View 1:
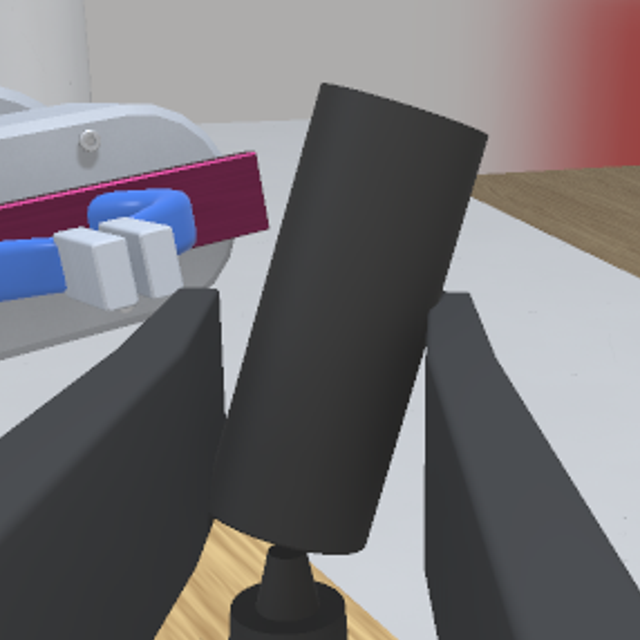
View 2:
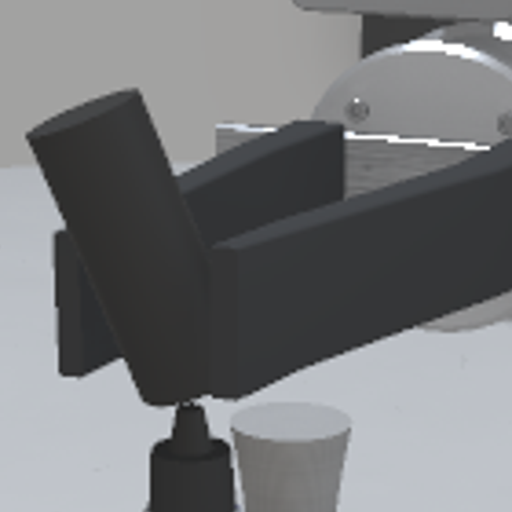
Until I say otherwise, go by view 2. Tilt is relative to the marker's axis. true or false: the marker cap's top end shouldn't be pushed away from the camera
false
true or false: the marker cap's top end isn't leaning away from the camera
true
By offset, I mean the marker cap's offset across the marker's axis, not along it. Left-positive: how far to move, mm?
0.8 mm
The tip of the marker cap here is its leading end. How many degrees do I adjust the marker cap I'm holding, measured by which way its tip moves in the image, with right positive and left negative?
-19.4°
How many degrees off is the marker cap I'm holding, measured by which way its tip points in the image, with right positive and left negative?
19.4°
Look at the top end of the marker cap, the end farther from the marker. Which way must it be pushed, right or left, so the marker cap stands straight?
Right
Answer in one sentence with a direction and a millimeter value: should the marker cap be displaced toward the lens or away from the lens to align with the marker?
It should be displaced 1.6 mm toward the lens.
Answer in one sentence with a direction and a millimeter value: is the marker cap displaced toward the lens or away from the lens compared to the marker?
It is displaced 1.6 mm away from the lens.
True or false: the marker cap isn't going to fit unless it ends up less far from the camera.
True
